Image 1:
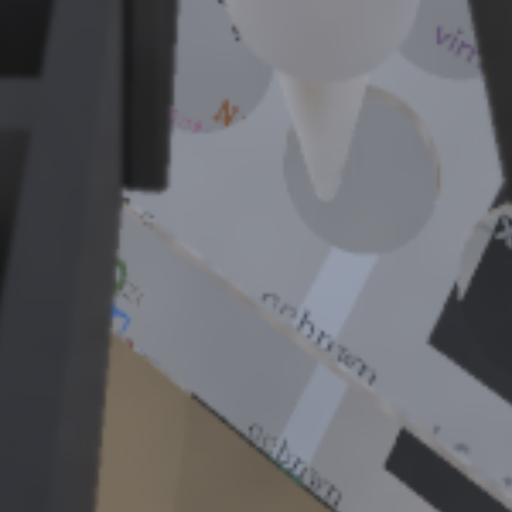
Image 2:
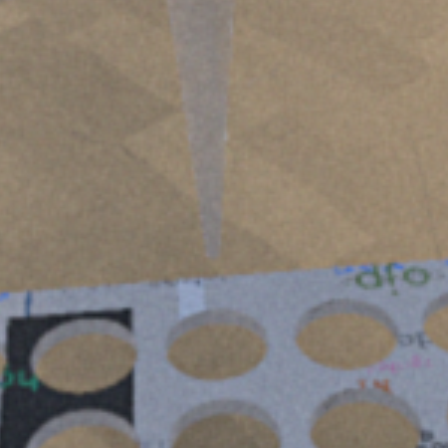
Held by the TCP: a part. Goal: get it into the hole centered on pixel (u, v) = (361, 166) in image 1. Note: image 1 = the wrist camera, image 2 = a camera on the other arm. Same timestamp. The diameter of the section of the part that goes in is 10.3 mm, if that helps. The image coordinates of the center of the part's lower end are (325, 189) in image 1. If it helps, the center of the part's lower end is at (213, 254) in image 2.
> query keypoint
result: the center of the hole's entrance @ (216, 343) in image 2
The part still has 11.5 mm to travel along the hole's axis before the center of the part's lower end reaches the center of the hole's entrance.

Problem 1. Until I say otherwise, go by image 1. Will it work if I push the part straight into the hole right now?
Not yet. Swing the part's top 3 degrees right and 4 degrees farther from the camera, pivoting on its leading end. Move the part 3.1 mm right and 7.2 mm farther from the camera. Then slide it straight in.
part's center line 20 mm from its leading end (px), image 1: (324, 118)
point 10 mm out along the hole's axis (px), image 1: (369, 128)
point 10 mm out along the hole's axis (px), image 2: (212, 295)
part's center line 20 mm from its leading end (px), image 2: (207, 137)
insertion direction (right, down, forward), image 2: [0.01, 0.69, 0.73]
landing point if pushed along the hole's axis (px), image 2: (217, 310)
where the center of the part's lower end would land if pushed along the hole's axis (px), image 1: (319, 230)
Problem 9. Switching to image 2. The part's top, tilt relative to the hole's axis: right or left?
right
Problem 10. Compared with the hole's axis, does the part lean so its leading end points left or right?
left
